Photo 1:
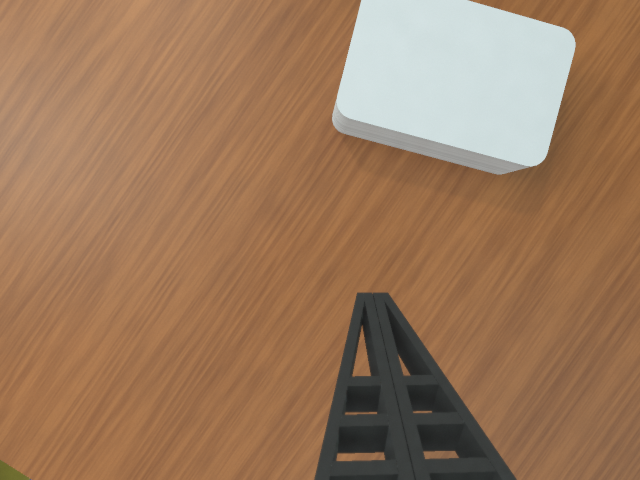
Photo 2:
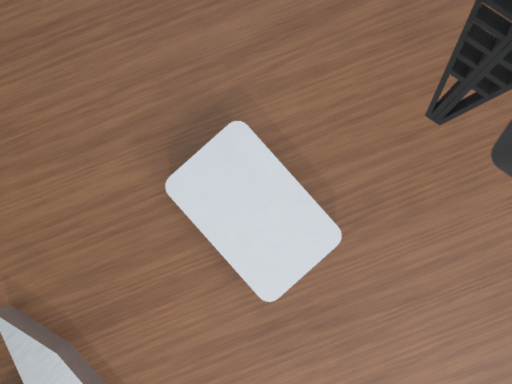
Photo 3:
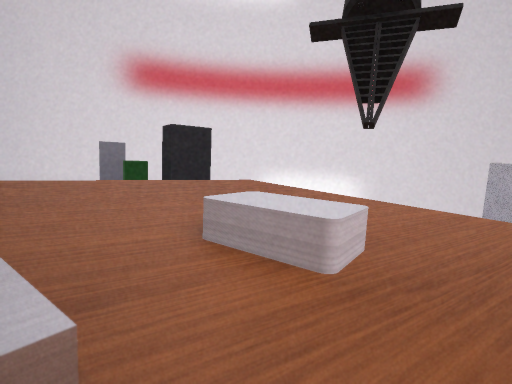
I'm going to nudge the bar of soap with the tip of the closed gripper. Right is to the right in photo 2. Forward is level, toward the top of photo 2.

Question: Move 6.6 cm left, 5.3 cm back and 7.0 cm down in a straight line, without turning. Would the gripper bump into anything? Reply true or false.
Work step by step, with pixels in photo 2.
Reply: Path of the gripper's tip: [435, 114] to [282, 225]
Height above the table: 8.2 cm to 1.2 cm
After 8.5 cm, a finger hits the bar of soap at [310, 196].
Answer: true
